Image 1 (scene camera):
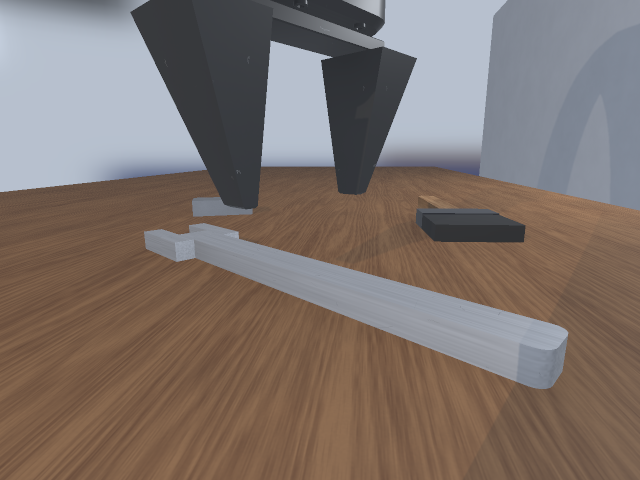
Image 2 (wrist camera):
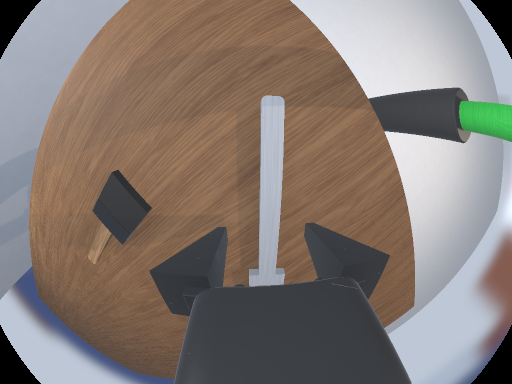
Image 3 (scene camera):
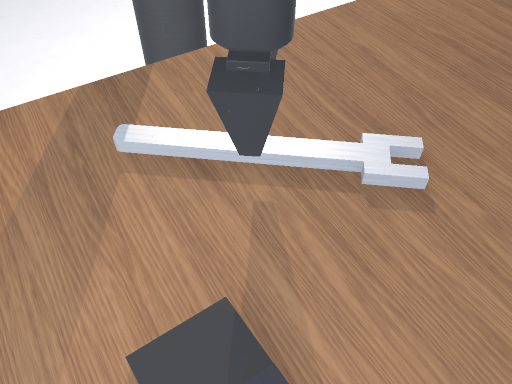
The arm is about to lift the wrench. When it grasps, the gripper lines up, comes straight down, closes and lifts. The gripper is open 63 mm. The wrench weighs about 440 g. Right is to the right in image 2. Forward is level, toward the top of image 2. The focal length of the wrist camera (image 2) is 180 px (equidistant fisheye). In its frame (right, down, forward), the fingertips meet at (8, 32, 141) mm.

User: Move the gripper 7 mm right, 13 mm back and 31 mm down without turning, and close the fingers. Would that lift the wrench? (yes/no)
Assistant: yes

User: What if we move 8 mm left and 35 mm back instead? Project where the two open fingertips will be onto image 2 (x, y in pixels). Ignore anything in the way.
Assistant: (222, 265) and (291, 262)

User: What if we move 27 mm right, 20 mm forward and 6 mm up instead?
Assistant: (261, 214) and (340, 209)

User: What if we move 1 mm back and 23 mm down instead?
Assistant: (229, 220) and (298, 218)

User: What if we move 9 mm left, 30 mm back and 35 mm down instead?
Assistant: (224, 239) and (284, 237)
